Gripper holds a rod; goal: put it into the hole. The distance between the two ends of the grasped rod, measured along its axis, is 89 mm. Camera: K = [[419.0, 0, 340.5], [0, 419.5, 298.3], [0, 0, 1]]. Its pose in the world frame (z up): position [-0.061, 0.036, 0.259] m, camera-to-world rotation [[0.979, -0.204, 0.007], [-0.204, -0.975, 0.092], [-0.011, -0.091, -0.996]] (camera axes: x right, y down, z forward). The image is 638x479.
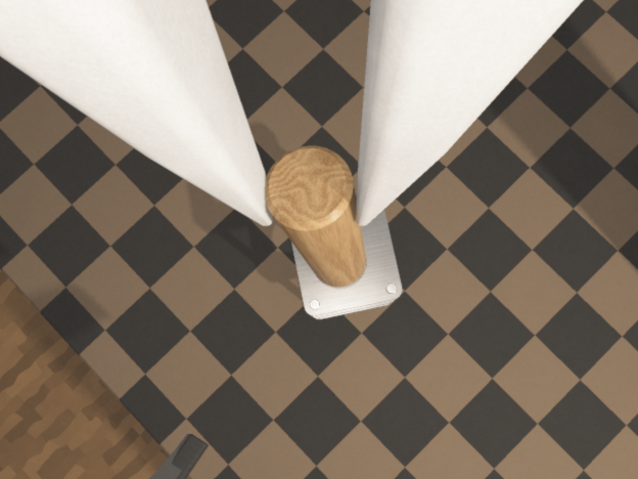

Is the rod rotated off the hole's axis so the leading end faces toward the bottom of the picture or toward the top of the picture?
Down

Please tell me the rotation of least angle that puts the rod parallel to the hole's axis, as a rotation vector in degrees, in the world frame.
[6, 4, 0]

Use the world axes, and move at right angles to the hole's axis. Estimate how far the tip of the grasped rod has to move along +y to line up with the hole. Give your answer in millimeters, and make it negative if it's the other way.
0.0

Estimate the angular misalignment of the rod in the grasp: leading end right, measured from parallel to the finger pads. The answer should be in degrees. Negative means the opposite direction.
6.1

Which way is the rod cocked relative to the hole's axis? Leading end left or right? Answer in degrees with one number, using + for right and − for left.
5.5

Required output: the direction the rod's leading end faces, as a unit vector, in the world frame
[0.08, -0.10, -0.99]

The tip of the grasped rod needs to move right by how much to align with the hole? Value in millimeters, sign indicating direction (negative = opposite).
0.0

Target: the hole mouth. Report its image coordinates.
(339, 261)

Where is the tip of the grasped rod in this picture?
(339, 261)

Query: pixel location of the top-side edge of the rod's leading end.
(339, 238)

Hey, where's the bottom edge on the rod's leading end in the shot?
(339, 284)

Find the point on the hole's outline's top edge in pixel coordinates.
(339, 235)

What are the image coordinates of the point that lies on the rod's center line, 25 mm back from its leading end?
(333, 246)

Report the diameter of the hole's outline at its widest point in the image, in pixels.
55 px

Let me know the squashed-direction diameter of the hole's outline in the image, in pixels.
54 px

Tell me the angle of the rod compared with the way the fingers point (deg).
6.3°

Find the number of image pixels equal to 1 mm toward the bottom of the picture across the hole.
1.9

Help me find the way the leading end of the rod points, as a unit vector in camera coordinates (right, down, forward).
[0.11, 0.17, 0.98]

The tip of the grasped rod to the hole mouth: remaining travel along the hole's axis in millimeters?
Unclear from nearly end-on: probably 0 to 14 mm. A look from the side would settle it.

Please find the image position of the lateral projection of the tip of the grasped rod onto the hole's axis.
(339, 261)

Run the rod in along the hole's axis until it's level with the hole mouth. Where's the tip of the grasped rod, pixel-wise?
(339, 261)
